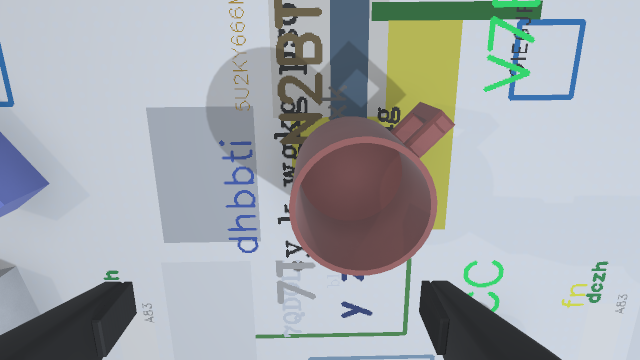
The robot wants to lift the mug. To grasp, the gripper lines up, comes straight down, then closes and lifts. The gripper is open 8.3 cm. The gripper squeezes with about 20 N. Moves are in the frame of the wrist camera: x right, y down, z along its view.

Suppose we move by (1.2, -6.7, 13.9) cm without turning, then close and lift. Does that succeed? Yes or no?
No

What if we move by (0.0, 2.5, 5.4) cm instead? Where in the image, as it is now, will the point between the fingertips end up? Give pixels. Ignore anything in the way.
(291, 316)
